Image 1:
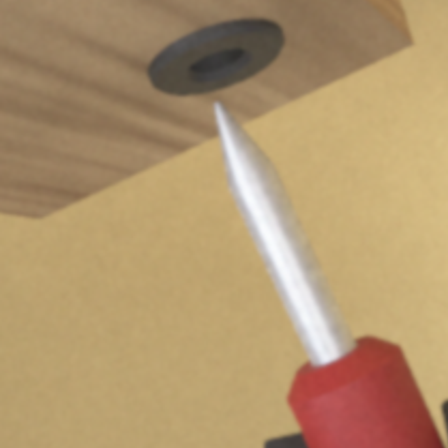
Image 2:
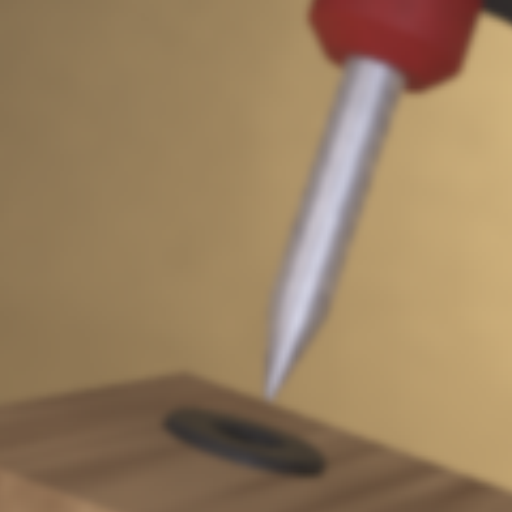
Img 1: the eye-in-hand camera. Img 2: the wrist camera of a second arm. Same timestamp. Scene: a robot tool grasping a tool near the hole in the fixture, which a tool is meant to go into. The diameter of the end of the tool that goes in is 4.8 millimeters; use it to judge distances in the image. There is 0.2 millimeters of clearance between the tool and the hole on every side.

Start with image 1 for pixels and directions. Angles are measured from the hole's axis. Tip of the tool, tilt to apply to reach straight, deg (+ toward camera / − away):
-14°
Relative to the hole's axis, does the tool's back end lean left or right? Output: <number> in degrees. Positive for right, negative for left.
8
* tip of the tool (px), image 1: [217, 102]
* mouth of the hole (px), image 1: [219, 65]
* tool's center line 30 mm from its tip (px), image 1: [352, 392]
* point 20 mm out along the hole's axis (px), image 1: [284, 273]
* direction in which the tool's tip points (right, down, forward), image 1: [-0.43, -0.87, -0.25]
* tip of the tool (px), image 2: [268, 398]
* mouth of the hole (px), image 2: [248, 434]
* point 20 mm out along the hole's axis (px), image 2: [320, 177]
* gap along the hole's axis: 3.3 mm
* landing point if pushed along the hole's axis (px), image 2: [256, 439]
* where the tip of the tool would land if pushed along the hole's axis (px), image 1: [206, 68]
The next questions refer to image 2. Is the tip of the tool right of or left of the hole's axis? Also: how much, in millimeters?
right, 0.7 mm
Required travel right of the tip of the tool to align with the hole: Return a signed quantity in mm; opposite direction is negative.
-0.7
